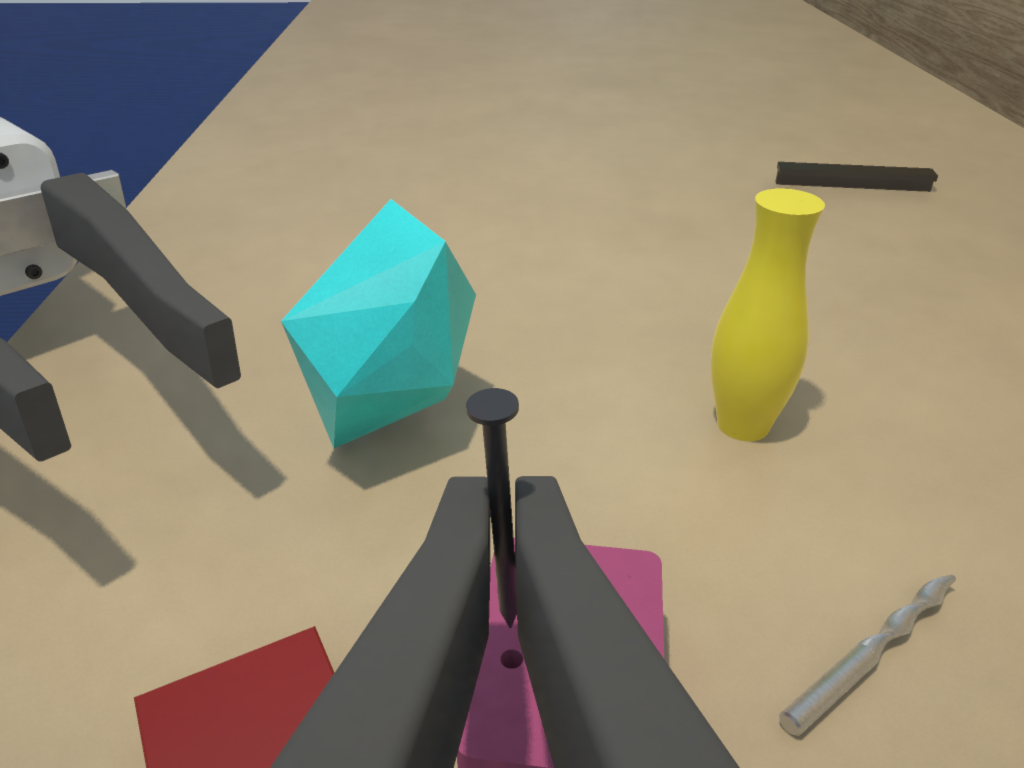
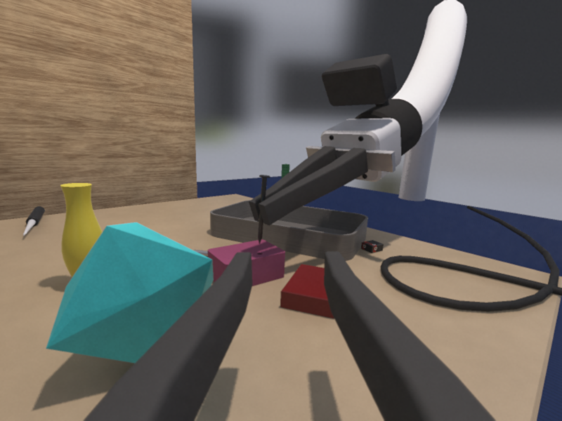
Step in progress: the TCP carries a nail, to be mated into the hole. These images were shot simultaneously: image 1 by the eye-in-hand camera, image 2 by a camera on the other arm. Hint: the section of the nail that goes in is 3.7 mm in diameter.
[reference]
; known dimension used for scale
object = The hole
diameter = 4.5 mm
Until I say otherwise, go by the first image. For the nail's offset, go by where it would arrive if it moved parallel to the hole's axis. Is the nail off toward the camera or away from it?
away
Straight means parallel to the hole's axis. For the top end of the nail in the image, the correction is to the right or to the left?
right
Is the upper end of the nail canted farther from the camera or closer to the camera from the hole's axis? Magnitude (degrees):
1 degree closer
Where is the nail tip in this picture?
[510, 627]
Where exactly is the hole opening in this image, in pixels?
[511, 659]
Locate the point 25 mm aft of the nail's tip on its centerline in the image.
[503, 537]
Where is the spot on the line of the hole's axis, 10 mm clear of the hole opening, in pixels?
[511, 626]
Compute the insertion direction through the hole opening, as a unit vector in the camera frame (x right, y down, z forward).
[0.00, 0.82, 0.57]
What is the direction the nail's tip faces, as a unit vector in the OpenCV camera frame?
[0.05, 0.80, 0.59]
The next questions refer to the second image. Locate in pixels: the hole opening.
[259, 253]
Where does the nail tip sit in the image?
[259, 243]
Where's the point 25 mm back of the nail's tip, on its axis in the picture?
[261, 213]
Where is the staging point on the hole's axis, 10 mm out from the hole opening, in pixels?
[260, 241]
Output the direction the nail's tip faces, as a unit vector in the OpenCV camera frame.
[-0.10, 0.96, 0.27]
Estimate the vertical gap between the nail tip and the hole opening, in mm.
8.7
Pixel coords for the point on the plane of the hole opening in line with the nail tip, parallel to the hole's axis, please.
[259, 253]
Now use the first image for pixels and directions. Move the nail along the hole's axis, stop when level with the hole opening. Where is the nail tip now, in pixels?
[510, 655]
